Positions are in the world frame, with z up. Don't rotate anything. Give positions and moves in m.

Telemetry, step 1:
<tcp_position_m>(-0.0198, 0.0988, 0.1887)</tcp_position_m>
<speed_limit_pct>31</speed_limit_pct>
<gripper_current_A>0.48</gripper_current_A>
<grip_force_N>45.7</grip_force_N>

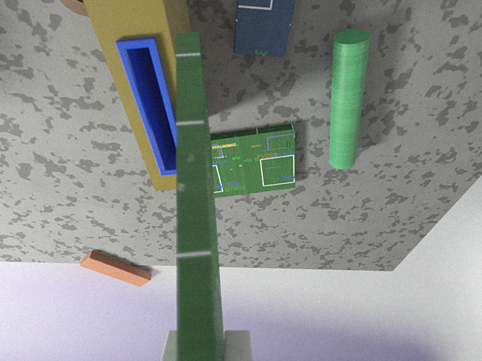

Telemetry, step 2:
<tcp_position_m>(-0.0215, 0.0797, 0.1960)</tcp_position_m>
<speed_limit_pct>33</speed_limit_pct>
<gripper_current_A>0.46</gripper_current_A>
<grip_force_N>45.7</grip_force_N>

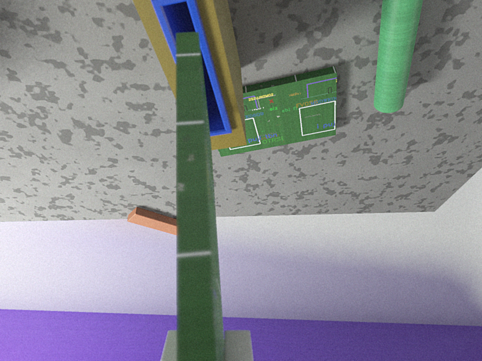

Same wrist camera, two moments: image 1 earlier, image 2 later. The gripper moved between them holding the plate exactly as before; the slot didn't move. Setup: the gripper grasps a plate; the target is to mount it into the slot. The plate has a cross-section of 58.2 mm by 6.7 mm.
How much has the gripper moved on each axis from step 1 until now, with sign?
(-0.0017, -0.0191, 0.0073)
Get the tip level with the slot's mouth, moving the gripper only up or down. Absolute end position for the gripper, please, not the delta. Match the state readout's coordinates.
(-0.0215, 0.0797, 0.1831)
